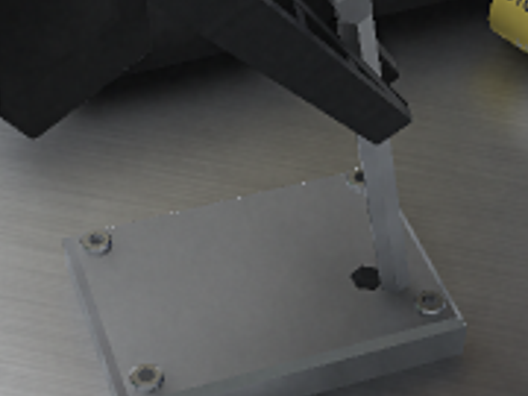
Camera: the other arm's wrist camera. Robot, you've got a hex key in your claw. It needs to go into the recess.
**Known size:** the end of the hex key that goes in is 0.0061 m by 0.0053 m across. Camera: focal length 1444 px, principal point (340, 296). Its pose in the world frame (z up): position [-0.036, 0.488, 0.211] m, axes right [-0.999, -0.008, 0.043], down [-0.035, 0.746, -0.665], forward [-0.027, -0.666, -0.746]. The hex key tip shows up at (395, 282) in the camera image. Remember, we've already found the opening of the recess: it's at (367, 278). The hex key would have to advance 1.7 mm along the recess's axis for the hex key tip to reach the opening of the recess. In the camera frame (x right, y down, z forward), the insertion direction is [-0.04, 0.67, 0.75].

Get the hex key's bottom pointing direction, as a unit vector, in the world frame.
[-0.17, -0.02, -0.99]
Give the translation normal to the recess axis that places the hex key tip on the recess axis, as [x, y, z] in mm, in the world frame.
[5.1, -2.4, 0.0]
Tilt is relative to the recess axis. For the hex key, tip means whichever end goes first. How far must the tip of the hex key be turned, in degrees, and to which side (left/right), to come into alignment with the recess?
9.7 degrees, left
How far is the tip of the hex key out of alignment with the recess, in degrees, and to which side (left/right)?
9.7 degrees, right
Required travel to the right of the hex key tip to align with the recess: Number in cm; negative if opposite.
-0.5
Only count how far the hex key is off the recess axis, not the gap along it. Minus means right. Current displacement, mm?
-5 mm
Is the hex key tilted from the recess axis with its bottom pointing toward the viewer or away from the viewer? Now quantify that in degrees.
Away, 1.8°
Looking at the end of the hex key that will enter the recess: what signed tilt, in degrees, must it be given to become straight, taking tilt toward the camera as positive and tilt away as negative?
1.8°
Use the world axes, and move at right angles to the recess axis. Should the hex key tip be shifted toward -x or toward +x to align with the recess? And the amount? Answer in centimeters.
+x, 0.5 cm
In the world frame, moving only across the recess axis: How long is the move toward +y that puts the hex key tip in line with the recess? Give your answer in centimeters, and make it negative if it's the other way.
-0.2
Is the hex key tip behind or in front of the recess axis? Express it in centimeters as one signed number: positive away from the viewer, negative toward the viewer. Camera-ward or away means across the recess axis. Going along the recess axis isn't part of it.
-0.2
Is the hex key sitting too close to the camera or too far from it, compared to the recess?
Too close
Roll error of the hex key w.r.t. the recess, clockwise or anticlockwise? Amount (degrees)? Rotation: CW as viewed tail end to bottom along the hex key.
Unclear from this view: probably between 32.0° clockwise and 3.0° clockwise. I'd look again from closer, or from another side.
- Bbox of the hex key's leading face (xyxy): [380, 270, 410, 293]
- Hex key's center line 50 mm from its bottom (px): (364, 79)
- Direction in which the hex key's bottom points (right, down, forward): [0.13, 0.65, 0.75]
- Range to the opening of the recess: 27.4 cm
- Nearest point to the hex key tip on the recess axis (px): (368, 271)
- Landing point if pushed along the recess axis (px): (394, 288)
